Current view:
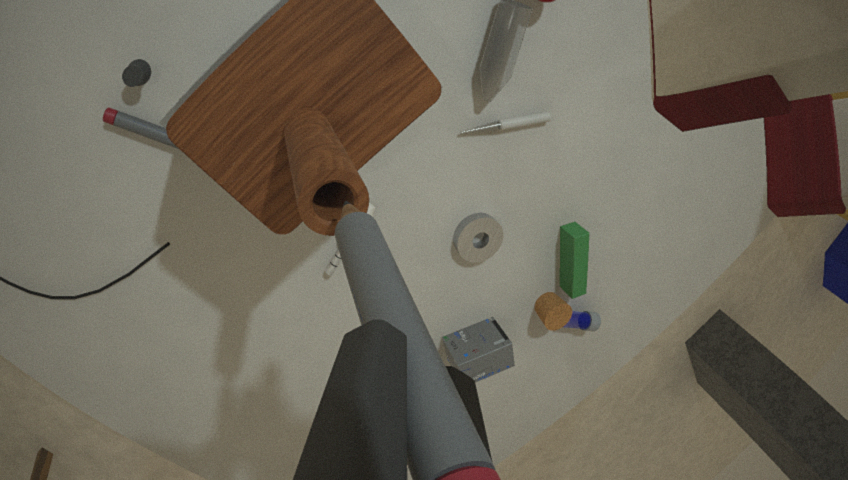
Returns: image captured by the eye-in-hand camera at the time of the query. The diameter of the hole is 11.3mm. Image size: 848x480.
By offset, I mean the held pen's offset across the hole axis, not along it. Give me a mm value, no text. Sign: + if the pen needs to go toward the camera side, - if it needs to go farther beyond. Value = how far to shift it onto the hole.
-0.7
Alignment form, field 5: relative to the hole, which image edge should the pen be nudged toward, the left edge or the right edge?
Left edge
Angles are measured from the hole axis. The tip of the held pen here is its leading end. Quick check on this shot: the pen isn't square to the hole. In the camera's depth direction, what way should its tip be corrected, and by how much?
Away from the camera, 2°
